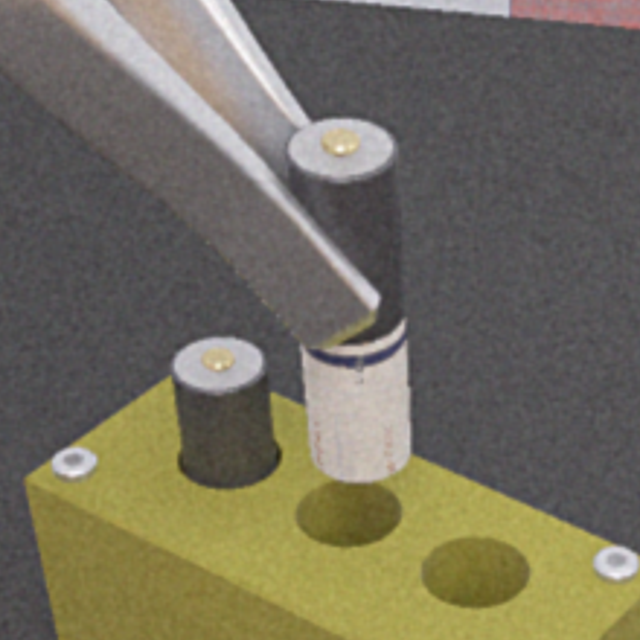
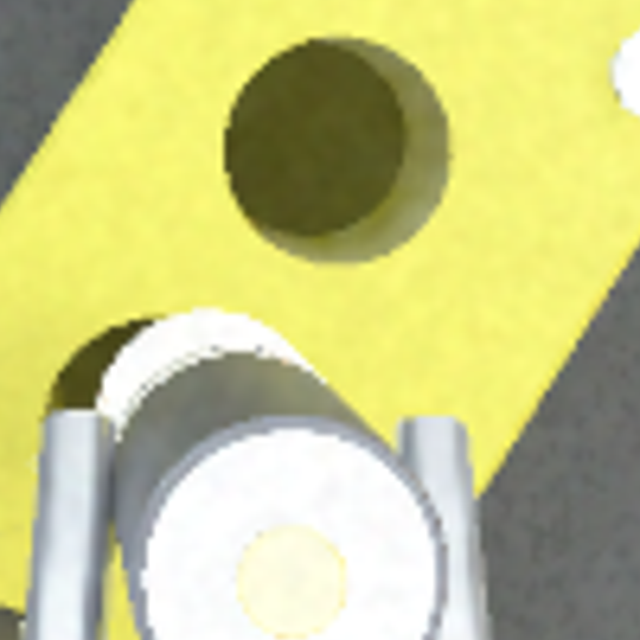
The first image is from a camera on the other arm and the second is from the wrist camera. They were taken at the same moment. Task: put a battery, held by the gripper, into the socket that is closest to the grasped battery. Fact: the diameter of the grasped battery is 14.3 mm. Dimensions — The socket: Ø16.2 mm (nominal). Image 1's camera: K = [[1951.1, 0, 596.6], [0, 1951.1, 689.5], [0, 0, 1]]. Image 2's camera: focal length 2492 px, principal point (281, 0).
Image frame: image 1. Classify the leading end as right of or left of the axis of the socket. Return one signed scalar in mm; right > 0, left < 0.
2.3
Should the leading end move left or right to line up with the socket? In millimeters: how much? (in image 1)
left, 2.3 mm
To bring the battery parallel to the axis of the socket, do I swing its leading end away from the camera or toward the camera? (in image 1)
toward
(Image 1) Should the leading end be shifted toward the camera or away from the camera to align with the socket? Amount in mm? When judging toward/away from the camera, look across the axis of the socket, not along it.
away, 3.4 mm
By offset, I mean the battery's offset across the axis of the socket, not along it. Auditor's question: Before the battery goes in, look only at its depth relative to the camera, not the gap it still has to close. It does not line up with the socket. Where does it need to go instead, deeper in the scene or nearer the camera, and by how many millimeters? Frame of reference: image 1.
Deeper in the scene, 3.4 mm
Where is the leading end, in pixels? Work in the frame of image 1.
(361, 451)
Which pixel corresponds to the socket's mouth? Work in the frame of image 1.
(349, 512)
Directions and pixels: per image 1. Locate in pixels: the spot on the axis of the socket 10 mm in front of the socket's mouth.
(345, 460)
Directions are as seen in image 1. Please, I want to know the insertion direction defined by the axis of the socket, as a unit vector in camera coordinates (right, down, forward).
[-0.04, 0.71, 0.70]
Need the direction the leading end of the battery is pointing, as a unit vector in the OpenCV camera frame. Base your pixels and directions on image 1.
[-0.04, 0.67, 0.74]
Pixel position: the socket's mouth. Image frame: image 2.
(157, 433)
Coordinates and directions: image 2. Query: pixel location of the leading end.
(207, 422)
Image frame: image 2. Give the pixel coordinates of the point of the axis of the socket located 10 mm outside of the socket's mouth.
(158, 455)
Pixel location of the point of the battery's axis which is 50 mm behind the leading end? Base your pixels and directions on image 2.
(290, 578)
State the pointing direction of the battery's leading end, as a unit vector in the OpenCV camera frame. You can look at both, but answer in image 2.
[-0.10, 0.03, 0.99]
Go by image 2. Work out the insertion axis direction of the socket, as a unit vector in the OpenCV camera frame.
[-0.05, 0.03, 1.00]
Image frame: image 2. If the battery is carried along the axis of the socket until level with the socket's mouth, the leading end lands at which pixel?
(202, 393)
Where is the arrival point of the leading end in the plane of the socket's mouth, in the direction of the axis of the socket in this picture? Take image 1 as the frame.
(365, 526)
